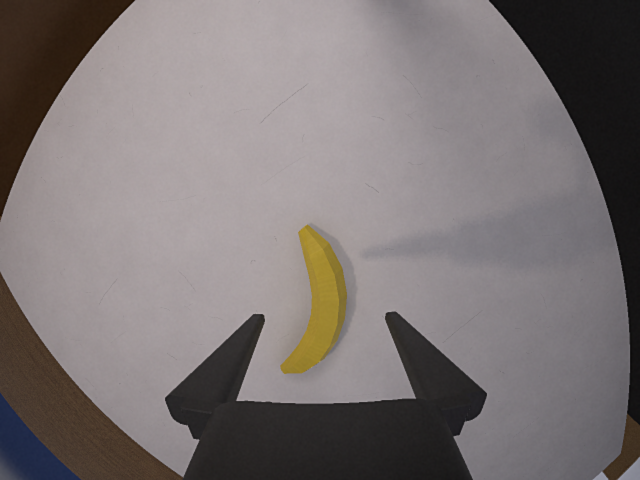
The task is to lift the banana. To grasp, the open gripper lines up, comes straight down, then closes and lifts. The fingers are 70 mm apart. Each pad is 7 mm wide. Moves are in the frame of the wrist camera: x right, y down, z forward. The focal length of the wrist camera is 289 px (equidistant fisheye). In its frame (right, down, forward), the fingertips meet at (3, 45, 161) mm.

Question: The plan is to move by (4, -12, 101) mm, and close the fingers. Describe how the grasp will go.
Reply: It's held firmly, and lifts cleanly.
